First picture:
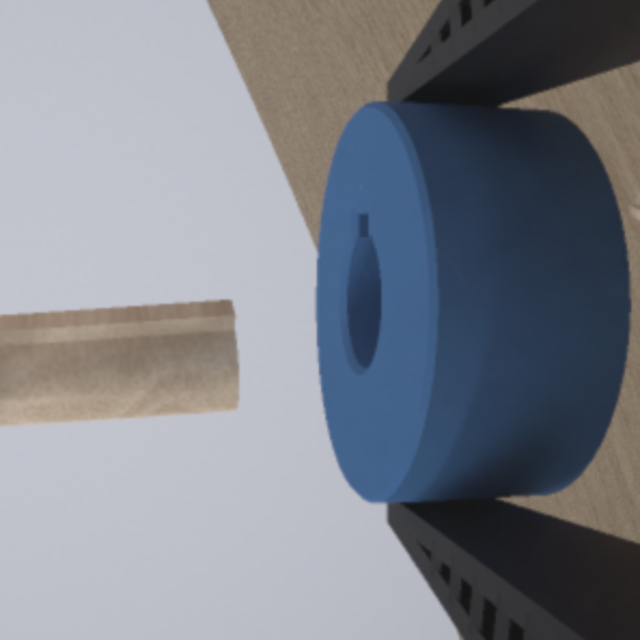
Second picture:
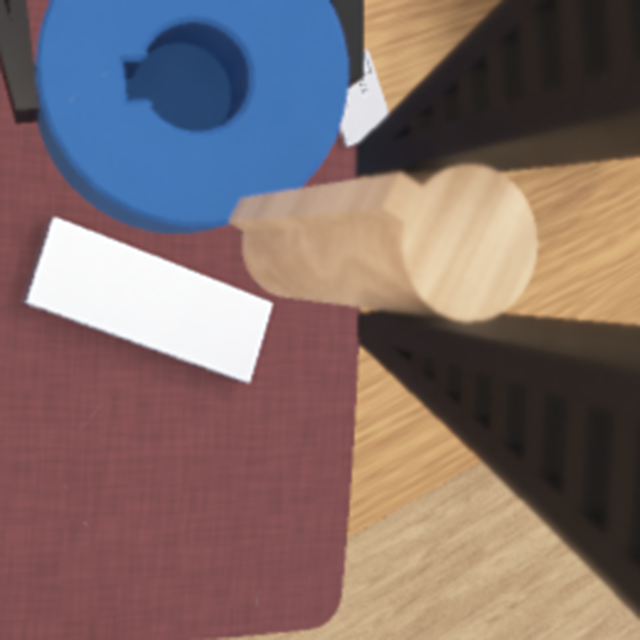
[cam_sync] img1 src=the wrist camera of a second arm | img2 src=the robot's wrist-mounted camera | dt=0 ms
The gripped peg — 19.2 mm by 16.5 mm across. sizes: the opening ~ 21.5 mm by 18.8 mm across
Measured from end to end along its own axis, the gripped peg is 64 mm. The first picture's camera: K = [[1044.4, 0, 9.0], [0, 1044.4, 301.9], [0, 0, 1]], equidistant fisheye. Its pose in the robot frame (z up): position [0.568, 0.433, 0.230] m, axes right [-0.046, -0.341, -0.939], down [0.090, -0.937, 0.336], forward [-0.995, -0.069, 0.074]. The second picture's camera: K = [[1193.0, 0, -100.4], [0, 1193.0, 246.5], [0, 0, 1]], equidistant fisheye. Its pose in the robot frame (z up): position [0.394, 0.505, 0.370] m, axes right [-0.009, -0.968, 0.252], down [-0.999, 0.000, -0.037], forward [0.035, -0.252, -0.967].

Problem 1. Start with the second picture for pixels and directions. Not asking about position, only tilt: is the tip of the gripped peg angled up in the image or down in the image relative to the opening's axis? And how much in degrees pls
up, 2 degrees

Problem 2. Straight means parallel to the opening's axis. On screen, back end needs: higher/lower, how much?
Higher, 2°

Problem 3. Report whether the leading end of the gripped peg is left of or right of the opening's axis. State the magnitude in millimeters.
right, 13 mm

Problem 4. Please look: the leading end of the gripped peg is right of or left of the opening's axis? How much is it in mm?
right, 13 mm

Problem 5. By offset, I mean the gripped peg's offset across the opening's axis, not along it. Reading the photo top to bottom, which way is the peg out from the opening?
Toward the bottom

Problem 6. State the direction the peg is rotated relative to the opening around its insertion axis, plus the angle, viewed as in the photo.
clockwise, 34°

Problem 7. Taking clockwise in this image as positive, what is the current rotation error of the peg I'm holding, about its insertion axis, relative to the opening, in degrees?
+34°
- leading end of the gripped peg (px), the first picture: (232, 360)
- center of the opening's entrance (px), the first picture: (359, 300)
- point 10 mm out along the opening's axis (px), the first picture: (289, 300)
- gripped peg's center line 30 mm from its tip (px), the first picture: (50, 373)
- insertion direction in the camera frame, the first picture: [1.00, 0.00, -0.05]
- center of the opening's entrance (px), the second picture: (195, 75)
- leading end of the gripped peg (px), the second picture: (291, 244)
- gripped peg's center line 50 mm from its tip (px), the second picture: (419, 243)
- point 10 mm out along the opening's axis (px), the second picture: (205, 64)
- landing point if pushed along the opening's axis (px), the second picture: (274, 247)
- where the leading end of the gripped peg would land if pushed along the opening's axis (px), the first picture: (307, 360)
